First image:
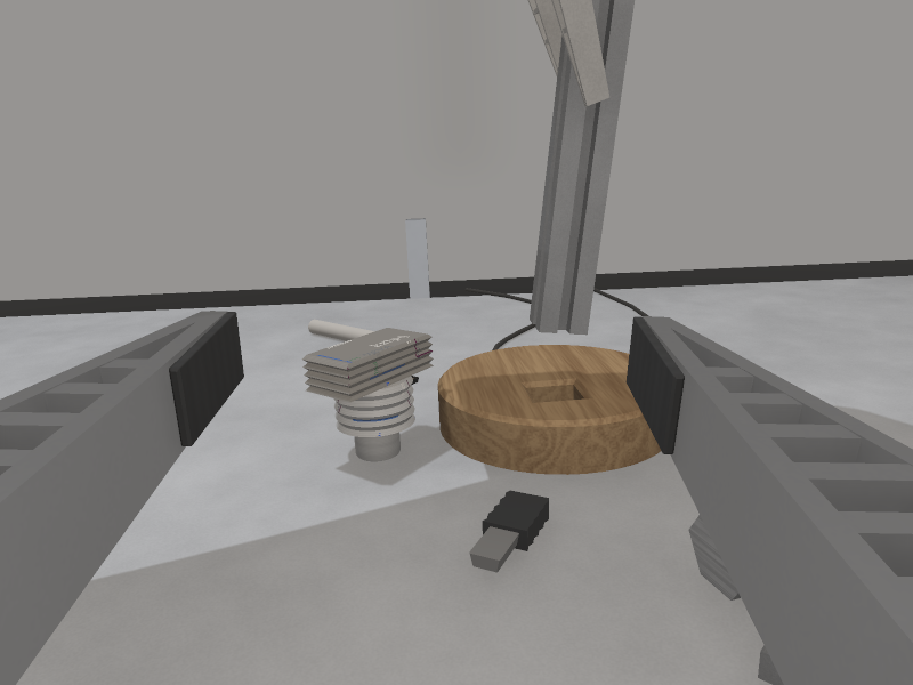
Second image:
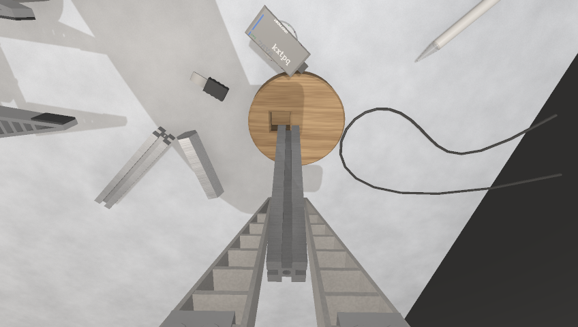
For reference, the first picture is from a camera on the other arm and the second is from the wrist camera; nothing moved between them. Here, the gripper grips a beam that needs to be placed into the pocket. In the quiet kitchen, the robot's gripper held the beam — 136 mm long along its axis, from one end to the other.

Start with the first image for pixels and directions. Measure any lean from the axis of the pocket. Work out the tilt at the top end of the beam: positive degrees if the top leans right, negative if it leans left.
+7°
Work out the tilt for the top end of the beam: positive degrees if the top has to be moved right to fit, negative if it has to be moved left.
-7°
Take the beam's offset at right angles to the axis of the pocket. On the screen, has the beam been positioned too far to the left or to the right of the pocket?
It has been positioned too far to the right.
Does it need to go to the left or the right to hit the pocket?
left
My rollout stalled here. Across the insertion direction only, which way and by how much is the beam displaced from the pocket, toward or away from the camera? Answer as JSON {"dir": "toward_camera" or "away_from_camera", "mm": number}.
{"dir": "away_from_camera", "mm": 8.4}
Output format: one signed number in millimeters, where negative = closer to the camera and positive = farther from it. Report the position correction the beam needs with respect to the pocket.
-8.4
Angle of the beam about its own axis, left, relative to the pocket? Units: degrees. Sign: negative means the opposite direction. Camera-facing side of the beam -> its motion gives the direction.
0
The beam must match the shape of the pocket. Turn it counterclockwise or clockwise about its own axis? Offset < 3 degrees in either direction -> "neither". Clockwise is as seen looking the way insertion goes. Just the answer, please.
neither
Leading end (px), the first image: (557, 327)
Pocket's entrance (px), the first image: (555, 390)
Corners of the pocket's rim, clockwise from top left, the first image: (526, 383), (573, 380), (587, 397), (536, 400)
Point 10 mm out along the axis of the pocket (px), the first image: (555, 367)
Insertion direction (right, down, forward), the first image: [0.04, 0.96, 0.28]
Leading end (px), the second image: (288, 134)
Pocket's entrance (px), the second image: (280, 122)
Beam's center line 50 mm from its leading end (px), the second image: (288, 166)
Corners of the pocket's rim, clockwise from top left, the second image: (270, 112), (290, 112), (290, 131), (270, 131)
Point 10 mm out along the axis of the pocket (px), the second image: (280, 125)
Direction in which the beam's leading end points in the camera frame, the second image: [0.00, -0.61, 0.79]
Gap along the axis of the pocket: 25.0 mm
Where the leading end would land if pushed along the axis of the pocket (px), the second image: (288, 124)
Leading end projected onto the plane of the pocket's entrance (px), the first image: (557, 383)
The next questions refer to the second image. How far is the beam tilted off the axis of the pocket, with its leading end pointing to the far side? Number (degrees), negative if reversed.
-7
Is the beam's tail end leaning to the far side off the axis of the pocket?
Yes
